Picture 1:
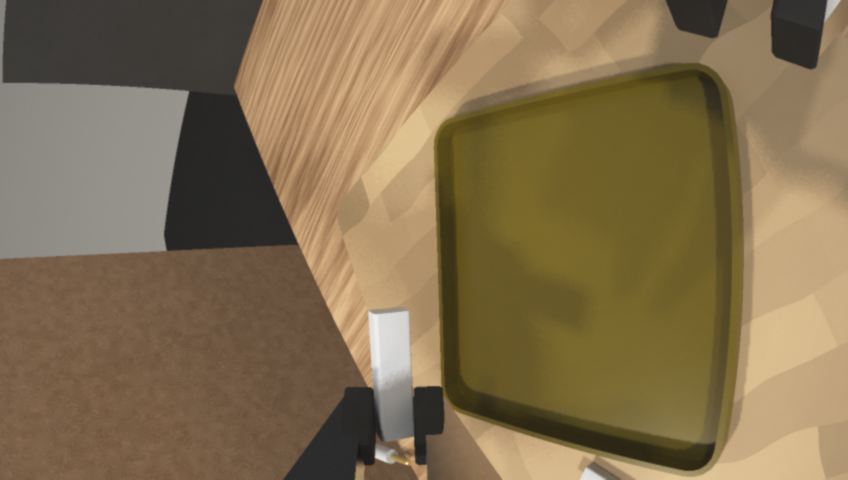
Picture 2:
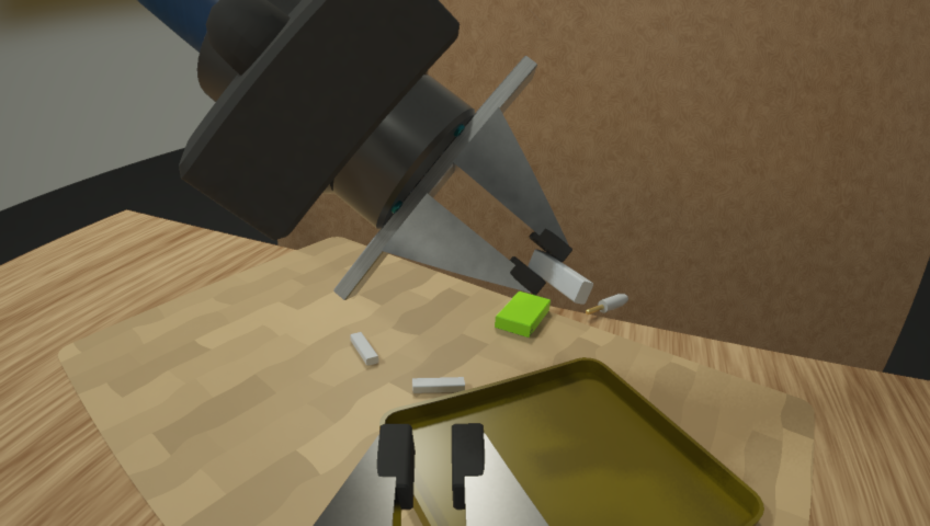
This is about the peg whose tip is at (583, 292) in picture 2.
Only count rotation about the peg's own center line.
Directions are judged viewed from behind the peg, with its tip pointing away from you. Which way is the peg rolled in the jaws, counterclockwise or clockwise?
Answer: Clockwise

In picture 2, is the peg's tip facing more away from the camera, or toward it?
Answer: Toward

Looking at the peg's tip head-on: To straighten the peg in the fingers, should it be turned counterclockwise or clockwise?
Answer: Clockwise

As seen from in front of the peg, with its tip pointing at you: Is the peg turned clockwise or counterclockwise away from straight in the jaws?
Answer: Counterclockwise

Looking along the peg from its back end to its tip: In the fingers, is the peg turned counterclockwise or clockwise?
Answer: Clockwise
